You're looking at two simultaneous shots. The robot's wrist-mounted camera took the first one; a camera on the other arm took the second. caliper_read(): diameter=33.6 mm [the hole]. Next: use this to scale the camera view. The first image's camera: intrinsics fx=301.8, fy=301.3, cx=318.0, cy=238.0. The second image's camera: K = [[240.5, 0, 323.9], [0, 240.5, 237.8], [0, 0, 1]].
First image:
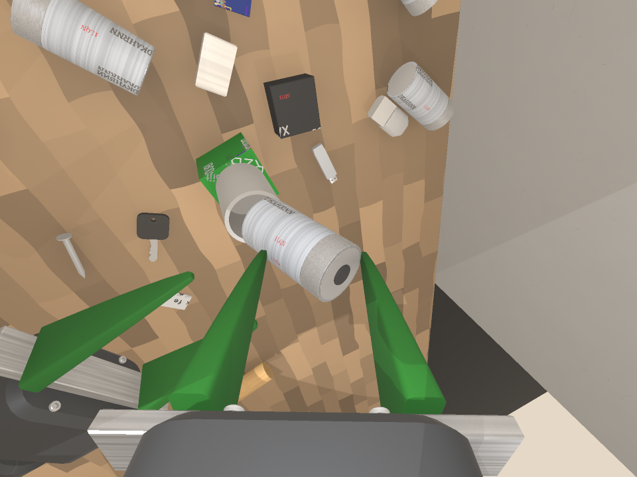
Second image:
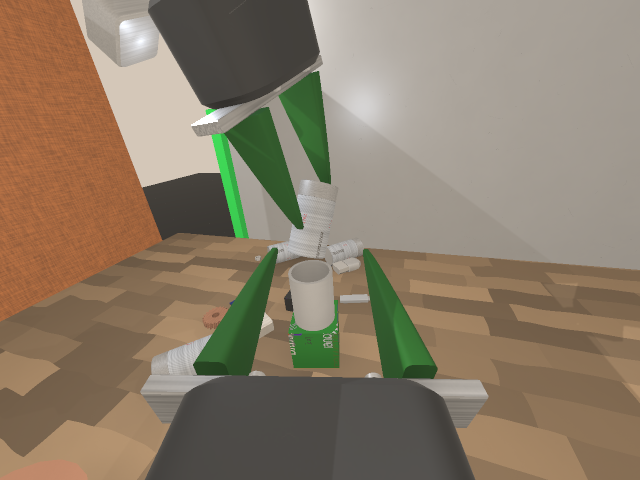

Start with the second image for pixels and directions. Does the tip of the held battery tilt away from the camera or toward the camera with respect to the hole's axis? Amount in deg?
toward, 18.7°
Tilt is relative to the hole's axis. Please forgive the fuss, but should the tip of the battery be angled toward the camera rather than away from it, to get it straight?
No
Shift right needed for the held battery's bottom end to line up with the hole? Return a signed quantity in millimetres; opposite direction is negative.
+2.0
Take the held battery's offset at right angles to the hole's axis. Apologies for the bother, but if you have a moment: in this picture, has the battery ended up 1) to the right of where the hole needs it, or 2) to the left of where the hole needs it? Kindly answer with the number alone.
2
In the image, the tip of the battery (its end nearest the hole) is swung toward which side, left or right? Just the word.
left
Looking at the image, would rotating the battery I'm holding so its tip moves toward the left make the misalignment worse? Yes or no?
Yes
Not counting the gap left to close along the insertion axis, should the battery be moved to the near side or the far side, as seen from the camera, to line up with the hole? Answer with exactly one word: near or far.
near
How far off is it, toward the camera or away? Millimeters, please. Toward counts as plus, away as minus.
-4.8 mm
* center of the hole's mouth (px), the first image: (255, 218)
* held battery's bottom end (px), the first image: (264, 222)
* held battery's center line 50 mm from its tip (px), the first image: (325, 263)
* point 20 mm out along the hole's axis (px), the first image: (262, 234)
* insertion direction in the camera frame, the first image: [-0.37, -0.53, 0.77]
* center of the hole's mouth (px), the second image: (310, 271)
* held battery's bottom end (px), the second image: (306, 253)
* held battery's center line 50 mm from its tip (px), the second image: (317, 197)
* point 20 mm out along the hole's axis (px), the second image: (308, 251)
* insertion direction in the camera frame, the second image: [0.06, 0.90, 0.42]
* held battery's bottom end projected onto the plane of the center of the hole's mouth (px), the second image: (307, 268)
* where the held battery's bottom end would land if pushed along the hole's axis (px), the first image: (259, 211)
